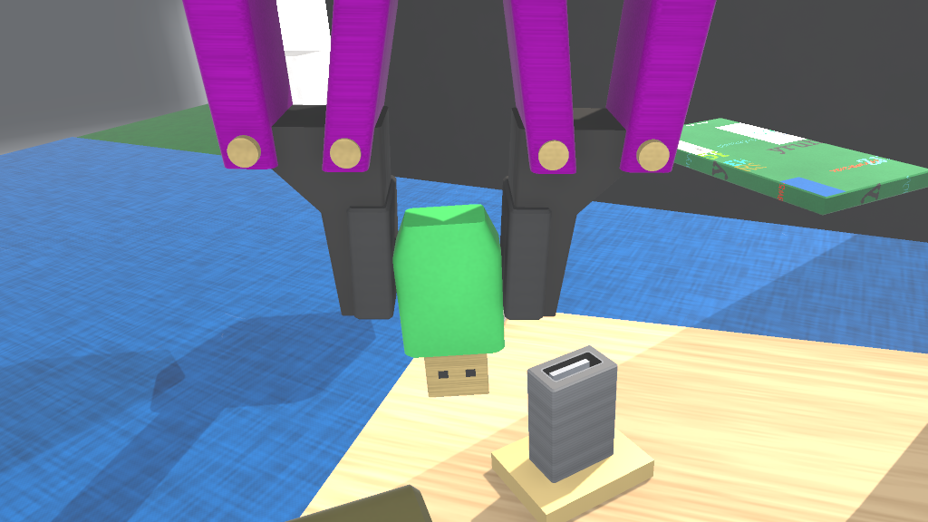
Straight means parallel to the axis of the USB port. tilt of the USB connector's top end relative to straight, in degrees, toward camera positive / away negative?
+4°
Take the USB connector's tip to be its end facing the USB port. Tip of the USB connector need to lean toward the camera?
Yes
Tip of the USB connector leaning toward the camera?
No
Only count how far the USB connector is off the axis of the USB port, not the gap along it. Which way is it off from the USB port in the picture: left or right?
Left
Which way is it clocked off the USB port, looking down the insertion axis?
Clockwise
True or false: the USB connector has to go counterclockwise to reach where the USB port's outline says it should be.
True.
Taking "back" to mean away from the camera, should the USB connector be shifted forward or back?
back
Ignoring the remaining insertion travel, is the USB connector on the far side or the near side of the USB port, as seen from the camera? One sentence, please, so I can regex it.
It is on the near side.
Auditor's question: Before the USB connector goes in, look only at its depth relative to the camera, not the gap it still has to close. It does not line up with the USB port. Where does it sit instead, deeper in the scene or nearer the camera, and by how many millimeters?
Nearer the camera, 9.2 mm
